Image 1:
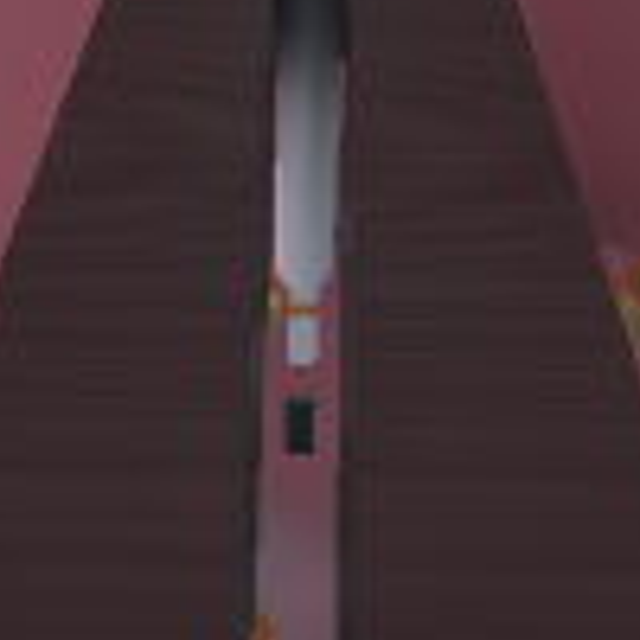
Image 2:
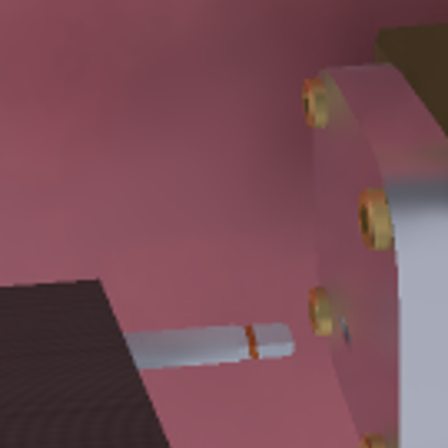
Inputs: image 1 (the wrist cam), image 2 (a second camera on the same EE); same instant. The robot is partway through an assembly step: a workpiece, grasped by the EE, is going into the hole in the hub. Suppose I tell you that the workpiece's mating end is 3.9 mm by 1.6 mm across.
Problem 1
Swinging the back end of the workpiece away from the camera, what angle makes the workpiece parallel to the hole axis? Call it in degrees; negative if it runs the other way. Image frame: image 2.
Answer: 0
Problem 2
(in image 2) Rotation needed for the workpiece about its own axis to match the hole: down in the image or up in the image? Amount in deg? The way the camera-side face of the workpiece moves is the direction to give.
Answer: Hard to tell from this view: probably between 11° up and 17° down. I'd look again from closer, or from another side.
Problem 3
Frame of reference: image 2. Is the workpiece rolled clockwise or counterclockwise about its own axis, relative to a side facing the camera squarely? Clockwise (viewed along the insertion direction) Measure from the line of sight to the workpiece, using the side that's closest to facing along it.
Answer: Clockwise
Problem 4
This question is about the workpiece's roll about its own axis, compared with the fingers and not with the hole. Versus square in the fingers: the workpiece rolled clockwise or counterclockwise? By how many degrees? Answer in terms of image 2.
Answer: Hard to tell from this view: somewhere between 3° clockwise and 24° counterclockwise. A closer look or another angle would help.
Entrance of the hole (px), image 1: x=299, y=422
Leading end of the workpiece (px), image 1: x=302, y=344
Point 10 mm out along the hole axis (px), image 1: x=303, y=290
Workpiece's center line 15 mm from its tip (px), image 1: x=307, y=139
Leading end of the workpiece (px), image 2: x=291, y=338
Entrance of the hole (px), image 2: x=345, y=334
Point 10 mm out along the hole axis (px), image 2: x=254, y=341
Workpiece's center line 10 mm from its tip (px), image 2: x=199, y=346
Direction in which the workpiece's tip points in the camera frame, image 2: [1.00, -0.08, -0.01]
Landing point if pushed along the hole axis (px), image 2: x=345, y=334
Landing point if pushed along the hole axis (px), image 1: x=300, y=422
